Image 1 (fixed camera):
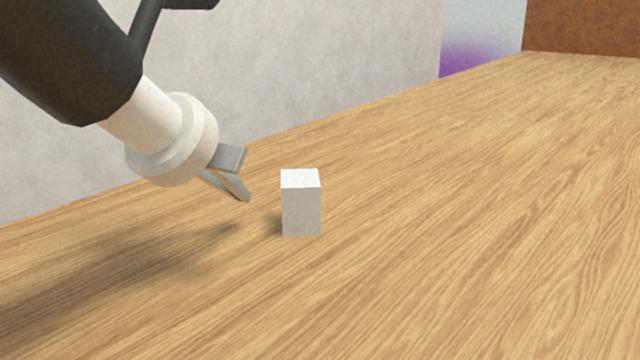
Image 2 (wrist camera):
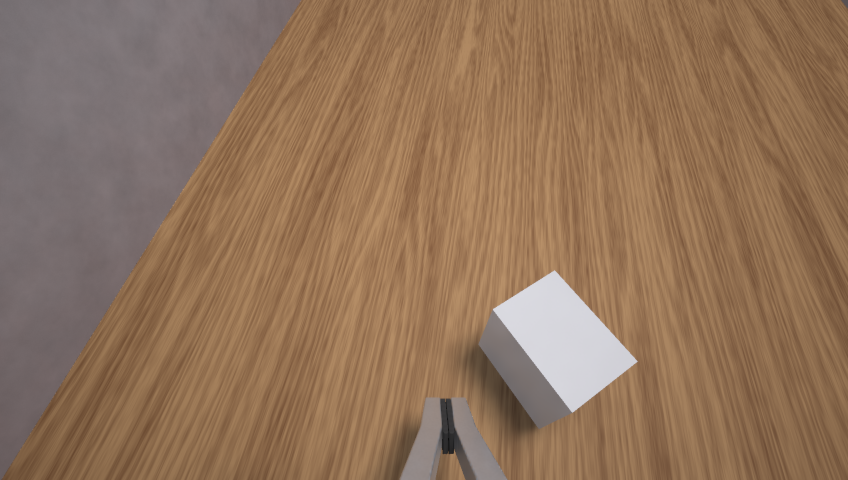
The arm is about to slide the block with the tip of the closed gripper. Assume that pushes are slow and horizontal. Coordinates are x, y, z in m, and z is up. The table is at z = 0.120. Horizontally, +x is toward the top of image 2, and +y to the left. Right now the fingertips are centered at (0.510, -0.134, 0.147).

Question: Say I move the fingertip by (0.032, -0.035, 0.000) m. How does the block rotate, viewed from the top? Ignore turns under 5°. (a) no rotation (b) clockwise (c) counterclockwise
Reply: b

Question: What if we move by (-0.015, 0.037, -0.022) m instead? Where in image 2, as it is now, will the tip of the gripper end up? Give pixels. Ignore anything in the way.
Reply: (355, 455)

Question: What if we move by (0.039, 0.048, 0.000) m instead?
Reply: (335, 313)
